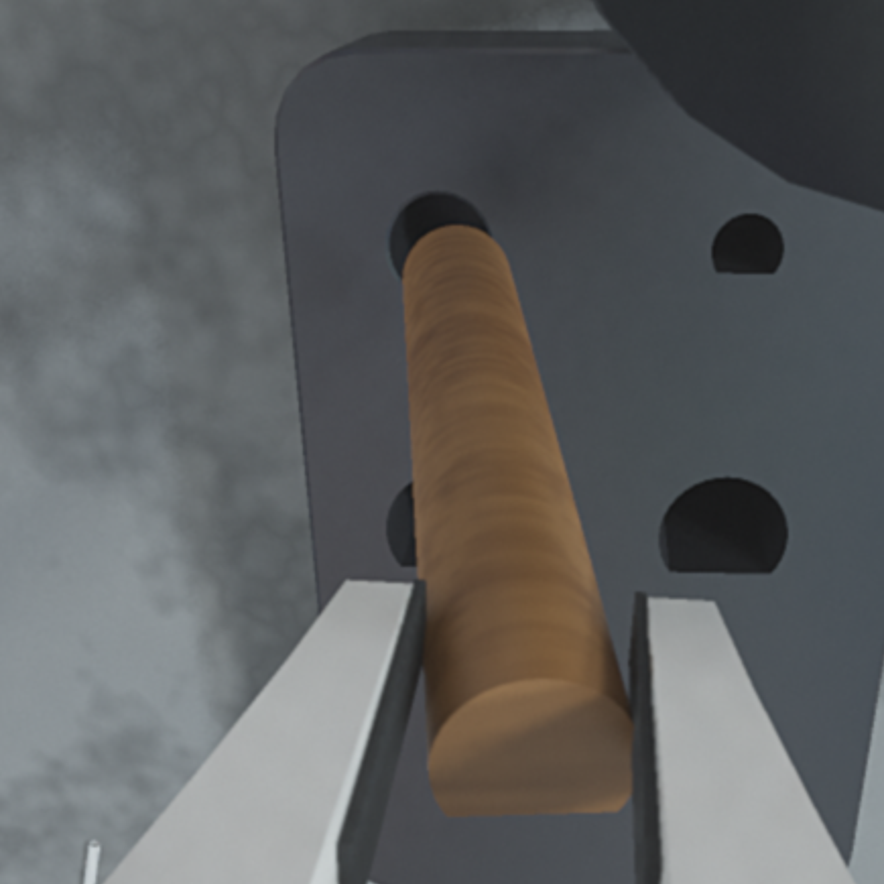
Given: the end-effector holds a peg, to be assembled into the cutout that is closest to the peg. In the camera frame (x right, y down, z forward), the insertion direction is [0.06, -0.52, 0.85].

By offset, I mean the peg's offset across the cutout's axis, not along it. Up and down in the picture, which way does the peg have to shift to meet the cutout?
Down

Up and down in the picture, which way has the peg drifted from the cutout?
Up

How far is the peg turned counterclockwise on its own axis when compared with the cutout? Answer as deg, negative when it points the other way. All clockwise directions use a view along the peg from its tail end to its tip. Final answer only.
-2

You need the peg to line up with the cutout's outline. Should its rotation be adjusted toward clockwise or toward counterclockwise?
It should be adjusted toward counterclockwise.

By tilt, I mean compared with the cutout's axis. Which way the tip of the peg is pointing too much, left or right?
It points too much to the left.

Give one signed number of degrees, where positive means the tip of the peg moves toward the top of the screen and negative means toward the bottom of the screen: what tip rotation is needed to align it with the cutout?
-4
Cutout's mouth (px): (439, 248)
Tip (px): (457, 281)
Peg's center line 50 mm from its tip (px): (487, 466)
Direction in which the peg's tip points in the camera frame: [-0.09, -0.58, 0.81]

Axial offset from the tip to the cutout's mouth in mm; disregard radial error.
Hard to tell from nearly end-on: roughly 14 to 33 mm. A side view would help.
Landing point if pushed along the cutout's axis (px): (476, 237)
